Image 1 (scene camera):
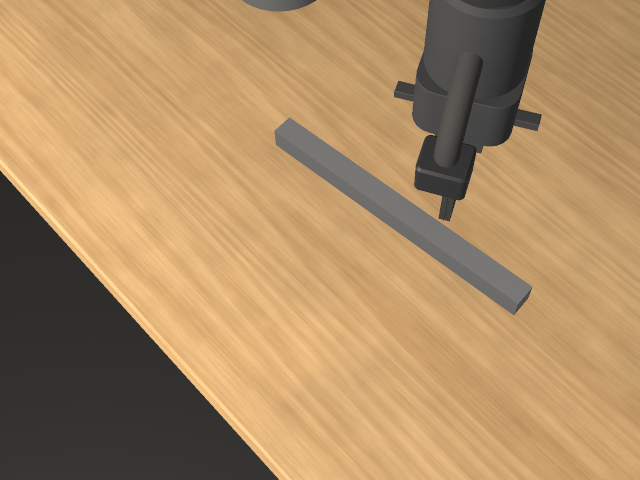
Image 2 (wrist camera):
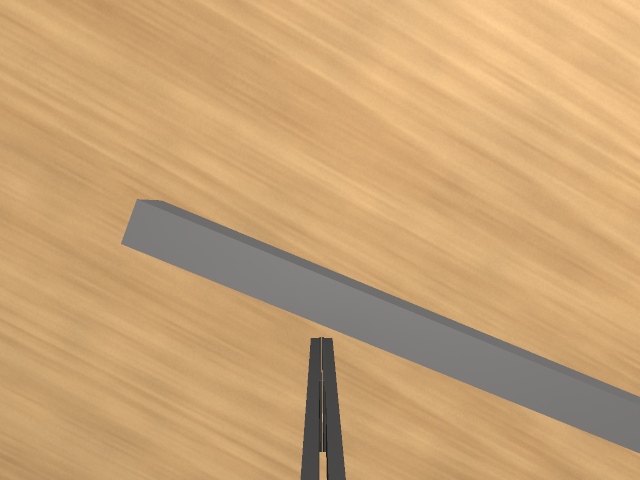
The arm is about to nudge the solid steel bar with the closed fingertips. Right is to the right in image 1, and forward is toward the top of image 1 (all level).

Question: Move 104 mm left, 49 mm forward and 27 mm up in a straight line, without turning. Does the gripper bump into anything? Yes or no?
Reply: Yes
